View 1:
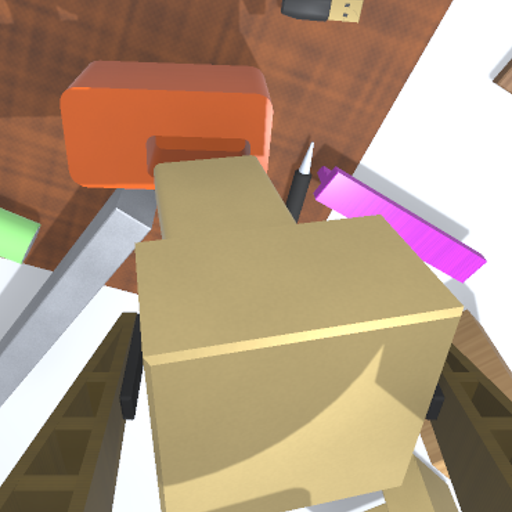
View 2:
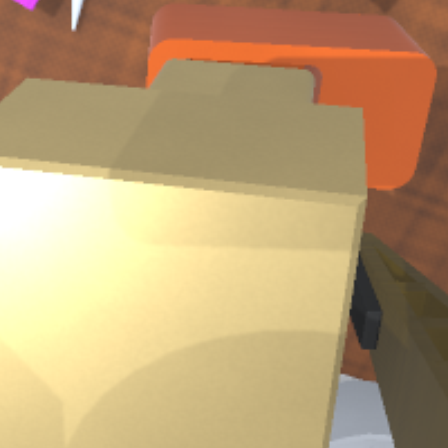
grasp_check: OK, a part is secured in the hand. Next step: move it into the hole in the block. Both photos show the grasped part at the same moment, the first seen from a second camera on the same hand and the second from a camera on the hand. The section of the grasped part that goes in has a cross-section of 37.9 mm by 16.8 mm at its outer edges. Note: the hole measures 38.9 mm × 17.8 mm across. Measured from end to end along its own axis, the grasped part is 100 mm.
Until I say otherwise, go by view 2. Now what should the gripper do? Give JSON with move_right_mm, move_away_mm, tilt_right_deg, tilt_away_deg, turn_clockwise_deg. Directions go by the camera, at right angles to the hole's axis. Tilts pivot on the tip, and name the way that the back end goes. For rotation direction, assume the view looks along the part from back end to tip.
{"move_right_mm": 2.6, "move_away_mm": 4.2, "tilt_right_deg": 11, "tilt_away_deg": 3, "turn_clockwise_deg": 2}
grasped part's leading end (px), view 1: (207, 179)
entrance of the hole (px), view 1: (198, 158)
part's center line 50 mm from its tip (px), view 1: (238, 267)
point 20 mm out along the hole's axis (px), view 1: (195, 184)
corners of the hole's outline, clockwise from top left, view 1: (145, 135), (251, 139), (248, 181), (147, 177)
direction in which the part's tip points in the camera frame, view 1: [-0.20, -0.49, 0.85]
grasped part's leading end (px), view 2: (236, 95)
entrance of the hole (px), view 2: (246, 94)
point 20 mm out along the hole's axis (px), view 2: (253, 123)
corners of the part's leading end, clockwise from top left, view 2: (163, 57), (316, 70), (309, 133), (162, 119)
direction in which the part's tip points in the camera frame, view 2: [0.19, -0.44, 0.87]
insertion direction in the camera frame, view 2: [0.00, -0.46, 0.89]
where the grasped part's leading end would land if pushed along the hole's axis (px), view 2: (233, 81)
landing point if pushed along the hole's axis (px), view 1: (207, 166)
